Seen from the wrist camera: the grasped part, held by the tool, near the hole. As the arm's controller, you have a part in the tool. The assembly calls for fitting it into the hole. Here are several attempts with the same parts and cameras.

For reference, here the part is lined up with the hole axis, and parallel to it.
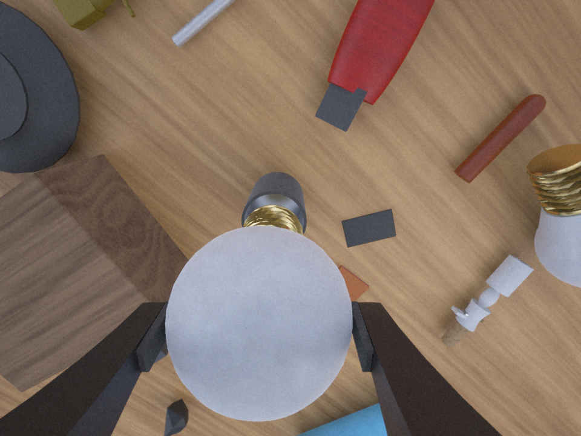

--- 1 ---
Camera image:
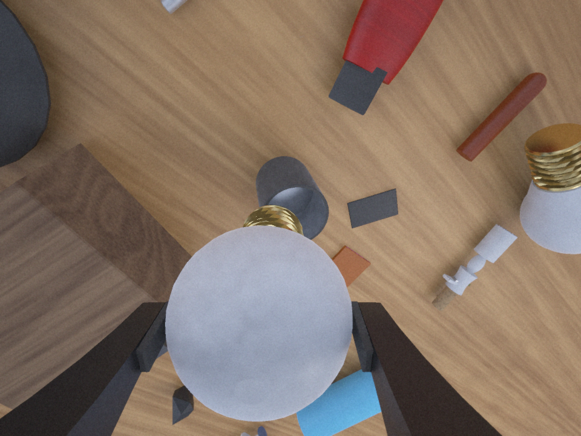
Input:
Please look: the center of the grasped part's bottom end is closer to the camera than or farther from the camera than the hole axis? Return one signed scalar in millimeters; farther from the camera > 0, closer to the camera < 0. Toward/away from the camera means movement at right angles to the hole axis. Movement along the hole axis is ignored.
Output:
1.5
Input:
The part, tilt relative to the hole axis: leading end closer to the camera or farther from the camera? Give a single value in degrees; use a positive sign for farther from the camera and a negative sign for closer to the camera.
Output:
10
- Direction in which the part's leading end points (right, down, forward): [0.00, -0.35, 0.94]
